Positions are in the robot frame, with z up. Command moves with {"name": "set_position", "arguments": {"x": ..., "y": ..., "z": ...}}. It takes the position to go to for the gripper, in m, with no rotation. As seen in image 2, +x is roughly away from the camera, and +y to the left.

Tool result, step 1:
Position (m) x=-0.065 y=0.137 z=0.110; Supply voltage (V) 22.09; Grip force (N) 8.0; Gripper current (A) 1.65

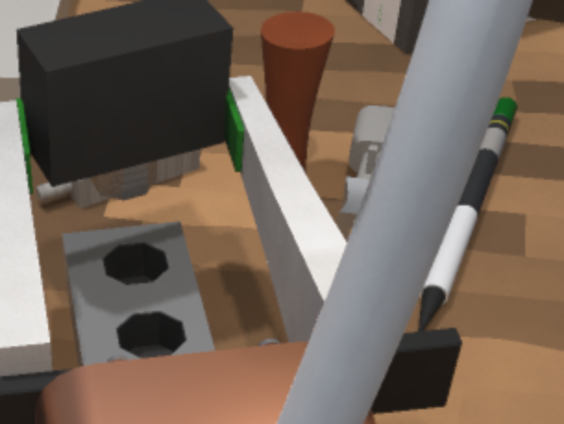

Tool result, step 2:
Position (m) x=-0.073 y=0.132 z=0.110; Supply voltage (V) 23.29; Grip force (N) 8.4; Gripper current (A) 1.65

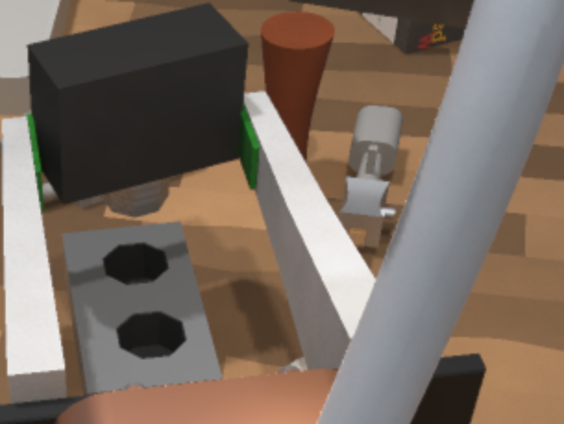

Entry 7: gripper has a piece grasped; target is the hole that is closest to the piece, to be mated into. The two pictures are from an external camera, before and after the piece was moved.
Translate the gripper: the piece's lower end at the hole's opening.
{"name": "set_position", "arguments": {"x": -0.073, "y": 0.132, "z": 0.084}}
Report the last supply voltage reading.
23.29 V
